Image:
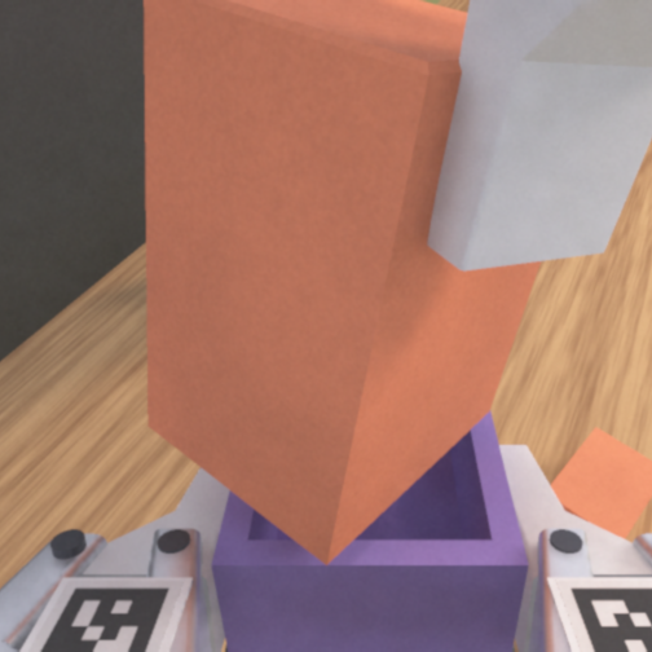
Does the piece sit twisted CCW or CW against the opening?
It sits twisted 36.9° CW.
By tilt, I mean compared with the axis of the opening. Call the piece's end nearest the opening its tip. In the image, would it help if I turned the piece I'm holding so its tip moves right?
Yes
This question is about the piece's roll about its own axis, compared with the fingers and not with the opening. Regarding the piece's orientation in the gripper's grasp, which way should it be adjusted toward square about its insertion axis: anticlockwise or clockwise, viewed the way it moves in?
Clockwise
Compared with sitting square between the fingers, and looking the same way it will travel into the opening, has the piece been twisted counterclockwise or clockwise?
counterclockwise
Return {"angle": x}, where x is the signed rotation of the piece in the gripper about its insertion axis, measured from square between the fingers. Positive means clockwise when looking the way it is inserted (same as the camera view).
{"angle": -26.0}
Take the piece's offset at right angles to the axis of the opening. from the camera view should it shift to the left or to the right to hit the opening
to the right
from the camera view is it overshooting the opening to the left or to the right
to the left
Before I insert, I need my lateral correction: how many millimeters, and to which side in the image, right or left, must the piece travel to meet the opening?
6.5 mm, right
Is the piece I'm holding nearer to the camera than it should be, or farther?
It's nearer than it should be.
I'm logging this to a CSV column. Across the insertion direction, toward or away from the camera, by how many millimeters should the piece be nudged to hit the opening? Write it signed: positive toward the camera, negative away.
-5.1
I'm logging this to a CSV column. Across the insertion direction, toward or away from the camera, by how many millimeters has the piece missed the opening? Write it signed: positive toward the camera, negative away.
5.1
